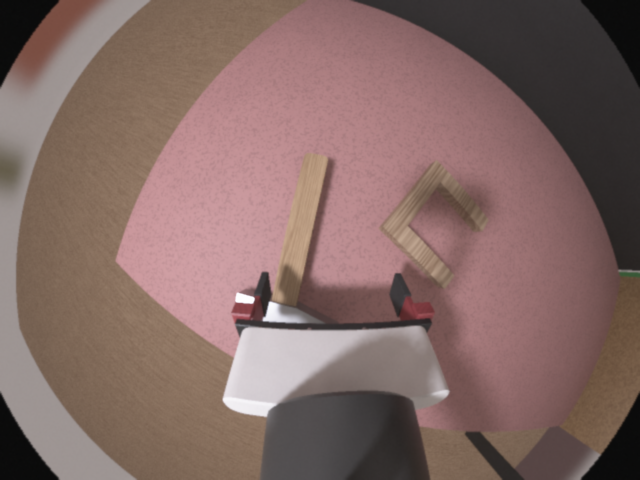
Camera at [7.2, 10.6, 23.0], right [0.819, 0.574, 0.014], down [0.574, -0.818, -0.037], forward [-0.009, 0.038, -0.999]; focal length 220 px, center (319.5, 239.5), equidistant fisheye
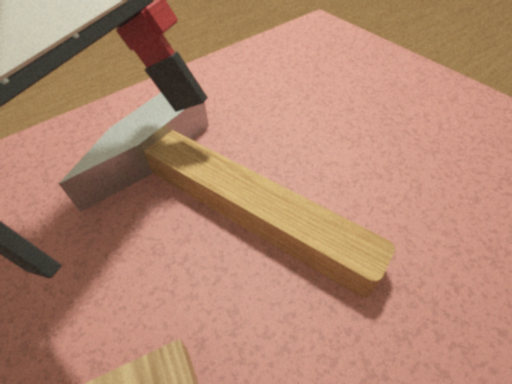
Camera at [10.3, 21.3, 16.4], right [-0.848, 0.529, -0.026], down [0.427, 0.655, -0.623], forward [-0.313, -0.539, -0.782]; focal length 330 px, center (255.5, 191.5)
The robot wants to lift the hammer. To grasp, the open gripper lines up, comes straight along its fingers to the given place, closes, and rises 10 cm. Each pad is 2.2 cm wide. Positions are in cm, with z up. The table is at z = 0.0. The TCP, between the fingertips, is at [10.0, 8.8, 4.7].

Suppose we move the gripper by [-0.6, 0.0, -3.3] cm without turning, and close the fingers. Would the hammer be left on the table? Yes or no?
No

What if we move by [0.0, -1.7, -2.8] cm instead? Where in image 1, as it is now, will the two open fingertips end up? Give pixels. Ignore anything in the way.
[266, 292] and [372, 294]

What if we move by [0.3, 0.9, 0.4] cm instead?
[278, 277] and [401, 277]
